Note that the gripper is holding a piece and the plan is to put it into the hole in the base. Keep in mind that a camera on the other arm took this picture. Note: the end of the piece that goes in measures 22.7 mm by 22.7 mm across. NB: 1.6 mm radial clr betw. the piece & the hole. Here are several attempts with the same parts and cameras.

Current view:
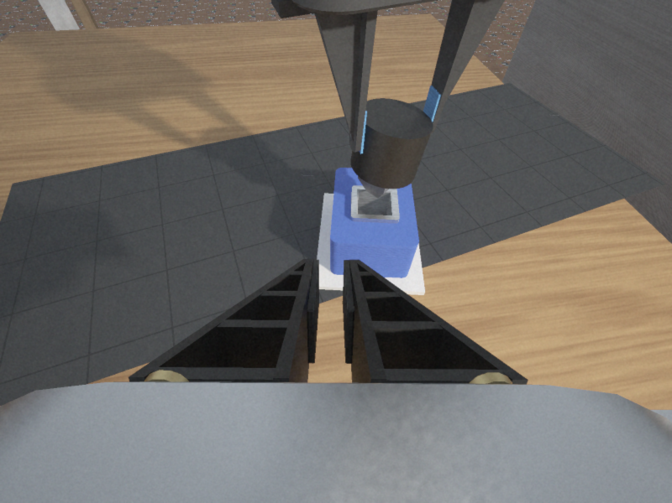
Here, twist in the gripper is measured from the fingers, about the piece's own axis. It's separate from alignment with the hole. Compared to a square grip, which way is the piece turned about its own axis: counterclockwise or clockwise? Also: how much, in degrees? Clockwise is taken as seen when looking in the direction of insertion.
29 degrees counterclockwise
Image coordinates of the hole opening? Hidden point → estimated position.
(374, 201)
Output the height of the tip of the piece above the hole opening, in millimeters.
11

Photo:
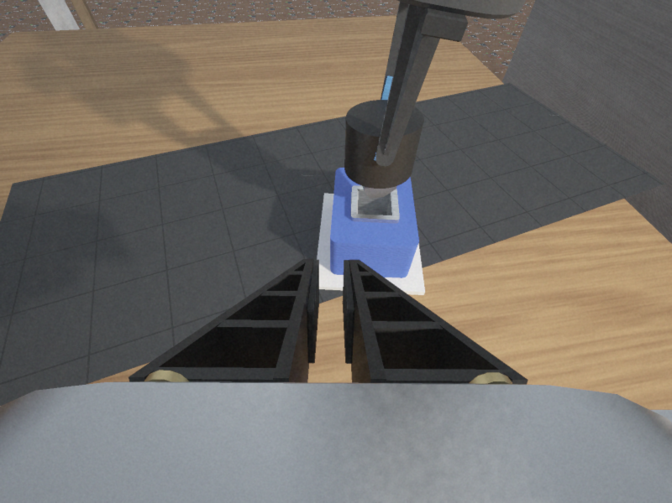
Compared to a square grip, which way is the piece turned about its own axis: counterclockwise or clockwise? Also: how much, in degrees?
15 degrees counterclockwise
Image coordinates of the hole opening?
(374, 201)
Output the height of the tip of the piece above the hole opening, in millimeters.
11

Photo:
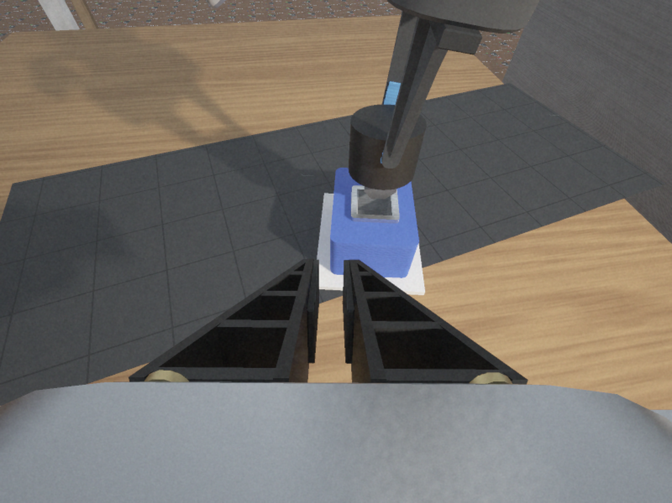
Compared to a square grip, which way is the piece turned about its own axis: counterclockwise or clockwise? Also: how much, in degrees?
0 degrees
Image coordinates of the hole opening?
(374, 201)
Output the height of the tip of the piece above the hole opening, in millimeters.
6

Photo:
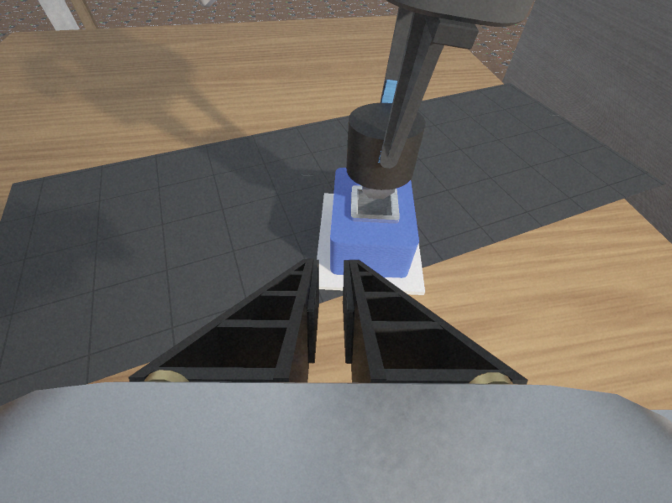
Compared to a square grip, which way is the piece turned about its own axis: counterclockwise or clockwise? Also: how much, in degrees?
0 degrees
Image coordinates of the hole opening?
(374, 201)
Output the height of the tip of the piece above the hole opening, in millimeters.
8

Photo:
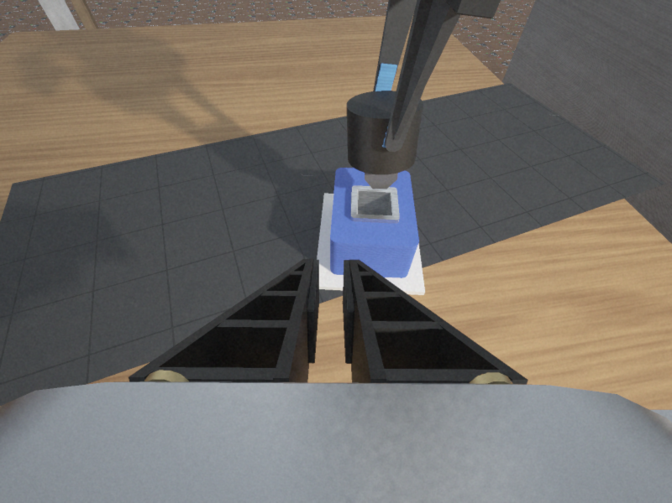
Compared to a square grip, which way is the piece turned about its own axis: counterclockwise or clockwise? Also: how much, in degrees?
9 degrees clockwise
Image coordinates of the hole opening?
(374, 201)
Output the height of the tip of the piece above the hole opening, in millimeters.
14

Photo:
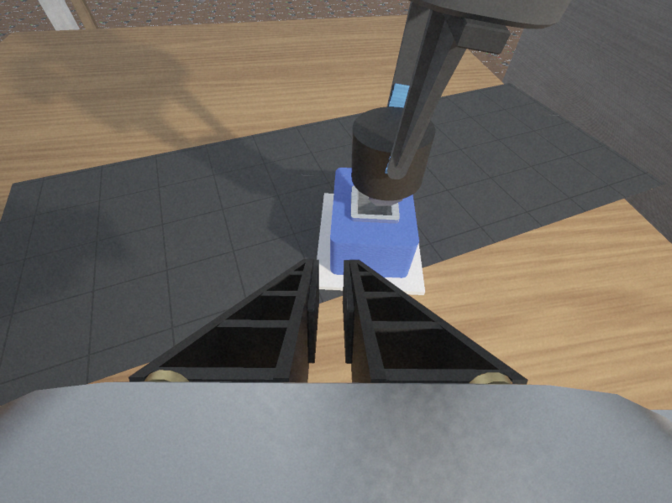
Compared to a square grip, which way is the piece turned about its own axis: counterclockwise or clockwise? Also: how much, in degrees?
0 degrees
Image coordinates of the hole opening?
(374, 201)
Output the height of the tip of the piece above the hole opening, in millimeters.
13

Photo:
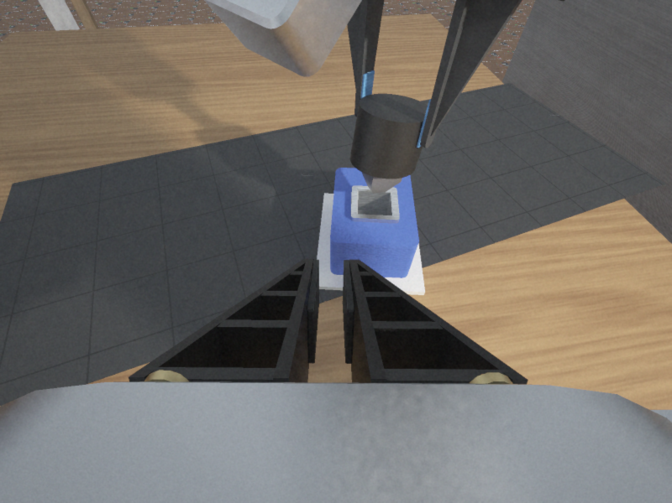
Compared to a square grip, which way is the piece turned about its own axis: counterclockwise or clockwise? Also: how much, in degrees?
31 degrees clockwise
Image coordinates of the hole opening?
(374, 201)
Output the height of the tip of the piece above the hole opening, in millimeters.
14

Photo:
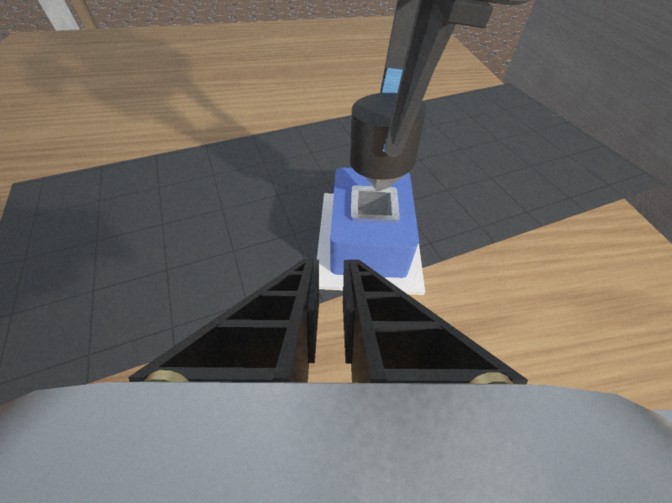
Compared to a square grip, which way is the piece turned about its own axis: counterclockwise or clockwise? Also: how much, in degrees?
27 degrees counterclockwise
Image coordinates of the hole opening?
(374, 201)
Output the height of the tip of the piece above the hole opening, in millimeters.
12
